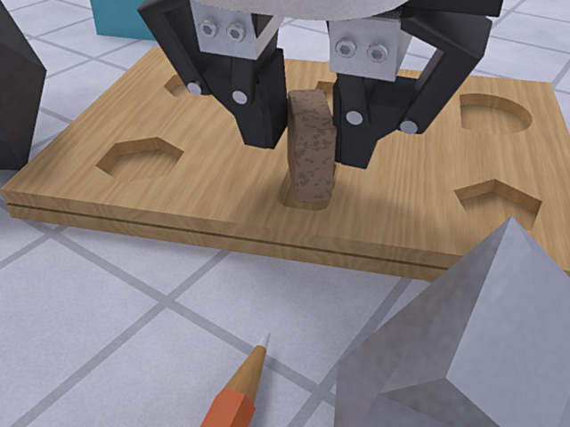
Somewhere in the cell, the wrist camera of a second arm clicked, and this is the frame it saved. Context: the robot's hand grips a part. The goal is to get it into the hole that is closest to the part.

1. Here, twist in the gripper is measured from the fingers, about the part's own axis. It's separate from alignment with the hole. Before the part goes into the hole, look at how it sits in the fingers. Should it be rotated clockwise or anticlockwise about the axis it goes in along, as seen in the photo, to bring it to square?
It should be rotated clockwise.
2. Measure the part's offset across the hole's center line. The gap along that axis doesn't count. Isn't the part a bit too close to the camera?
Yes
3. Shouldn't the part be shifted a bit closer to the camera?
No
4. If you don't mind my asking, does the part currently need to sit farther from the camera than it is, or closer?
farther
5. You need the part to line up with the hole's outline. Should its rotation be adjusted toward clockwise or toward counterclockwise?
It should be adjusted toward clockwise.
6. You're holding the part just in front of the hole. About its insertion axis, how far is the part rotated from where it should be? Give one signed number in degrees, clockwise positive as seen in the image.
-18.1°
